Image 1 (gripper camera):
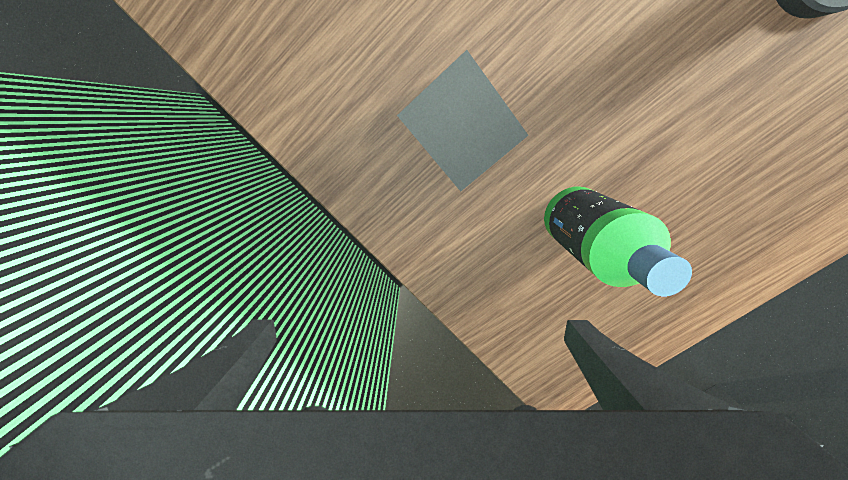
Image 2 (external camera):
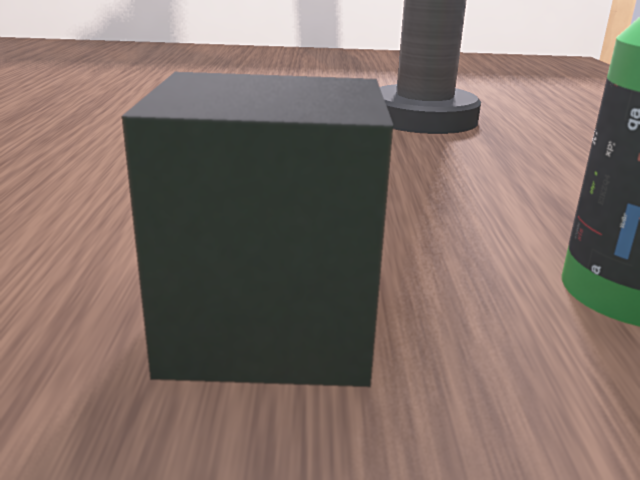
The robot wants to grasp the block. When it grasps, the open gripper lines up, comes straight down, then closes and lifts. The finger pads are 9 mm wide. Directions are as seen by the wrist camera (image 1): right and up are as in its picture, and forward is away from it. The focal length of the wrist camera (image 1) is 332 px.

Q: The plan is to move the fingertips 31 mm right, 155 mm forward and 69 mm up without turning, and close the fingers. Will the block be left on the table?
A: Yes
